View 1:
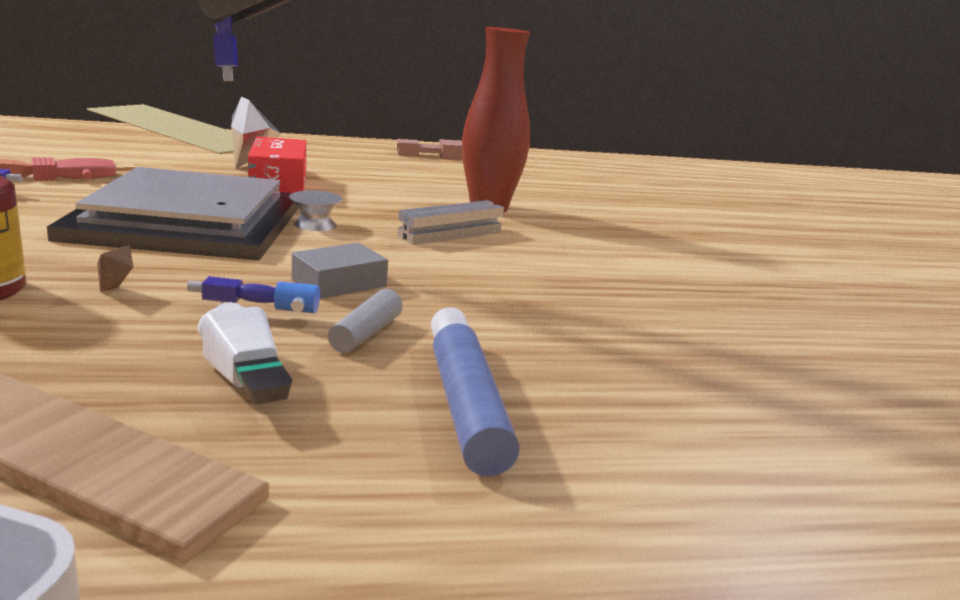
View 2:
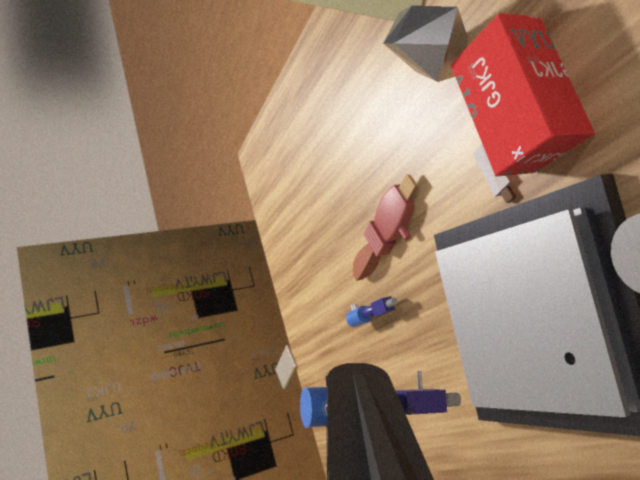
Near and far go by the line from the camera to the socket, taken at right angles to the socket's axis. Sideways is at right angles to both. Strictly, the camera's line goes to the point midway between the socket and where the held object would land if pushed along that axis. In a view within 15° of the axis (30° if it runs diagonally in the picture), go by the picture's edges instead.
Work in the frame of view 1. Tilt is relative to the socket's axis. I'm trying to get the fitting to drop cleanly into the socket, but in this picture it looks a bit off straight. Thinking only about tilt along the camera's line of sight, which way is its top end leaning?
Away from the camera

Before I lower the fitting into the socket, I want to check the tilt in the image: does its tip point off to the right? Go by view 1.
Yes

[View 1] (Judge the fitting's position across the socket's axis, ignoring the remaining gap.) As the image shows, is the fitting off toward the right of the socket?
Yes

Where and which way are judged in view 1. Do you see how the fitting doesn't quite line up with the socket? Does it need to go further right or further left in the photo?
It needs to go further left.

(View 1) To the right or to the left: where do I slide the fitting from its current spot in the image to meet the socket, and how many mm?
To the left, 4 mm
